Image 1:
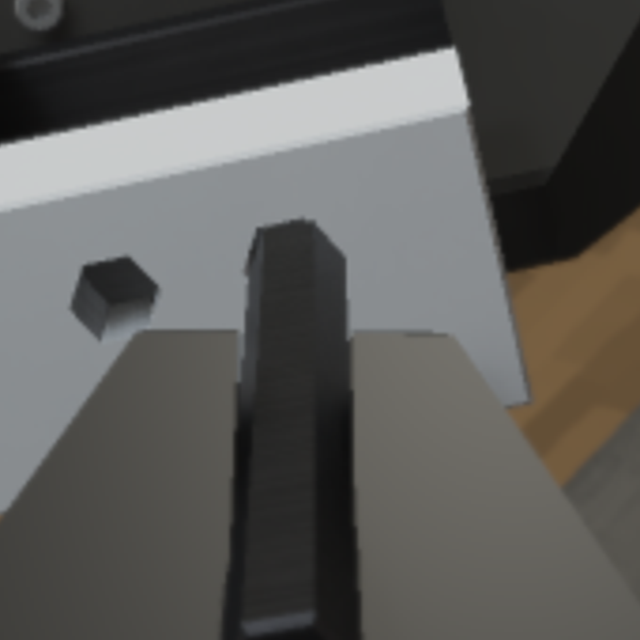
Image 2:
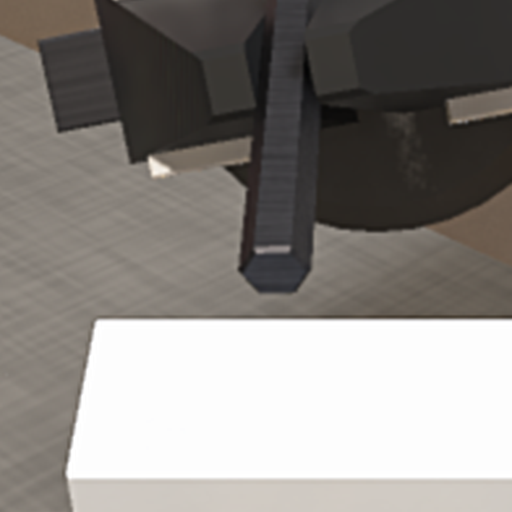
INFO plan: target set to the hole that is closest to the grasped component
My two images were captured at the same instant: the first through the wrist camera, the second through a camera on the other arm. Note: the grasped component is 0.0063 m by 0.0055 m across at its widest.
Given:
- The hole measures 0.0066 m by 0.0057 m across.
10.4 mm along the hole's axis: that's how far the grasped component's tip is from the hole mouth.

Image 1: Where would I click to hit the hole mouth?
[289, 262]
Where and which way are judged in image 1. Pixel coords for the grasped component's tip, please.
[296, 263]
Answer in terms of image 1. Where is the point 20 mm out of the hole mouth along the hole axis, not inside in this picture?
[286, 371]
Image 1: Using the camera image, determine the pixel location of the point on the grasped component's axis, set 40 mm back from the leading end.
[292, 541]
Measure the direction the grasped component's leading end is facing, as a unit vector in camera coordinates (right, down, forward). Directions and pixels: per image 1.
[0.01, -0.12, 0.99]
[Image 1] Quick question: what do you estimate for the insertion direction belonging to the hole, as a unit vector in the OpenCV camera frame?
[0.01, -0.12, 0.99]
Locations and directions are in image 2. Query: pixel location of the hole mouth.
[285, 389]
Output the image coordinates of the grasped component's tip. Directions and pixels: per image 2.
[274, 273]
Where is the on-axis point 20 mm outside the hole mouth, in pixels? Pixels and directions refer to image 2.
[296, 227]
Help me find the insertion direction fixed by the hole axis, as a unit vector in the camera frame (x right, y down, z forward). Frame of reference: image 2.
[0.00, 0.61, -0.79]
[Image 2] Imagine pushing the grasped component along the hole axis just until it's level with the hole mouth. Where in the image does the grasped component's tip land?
[267, 361]
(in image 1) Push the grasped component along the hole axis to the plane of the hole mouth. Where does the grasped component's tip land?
[297, 213]
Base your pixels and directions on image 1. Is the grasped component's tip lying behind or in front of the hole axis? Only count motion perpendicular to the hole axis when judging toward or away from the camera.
in front
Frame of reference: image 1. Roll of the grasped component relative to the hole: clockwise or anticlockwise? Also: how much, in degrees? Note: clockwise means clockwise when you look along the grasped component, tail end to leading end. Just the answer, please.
clockwise, 2°
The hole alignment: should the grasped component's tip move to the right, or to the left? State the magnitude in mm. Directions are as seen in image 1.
left, 0.5 mm
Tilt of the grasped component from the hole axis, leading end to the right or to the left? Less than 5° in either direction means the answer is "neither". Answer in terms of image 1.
neither
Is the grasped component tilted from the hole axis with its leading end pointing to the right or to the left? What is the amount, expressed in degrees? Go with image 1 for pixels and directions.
0°
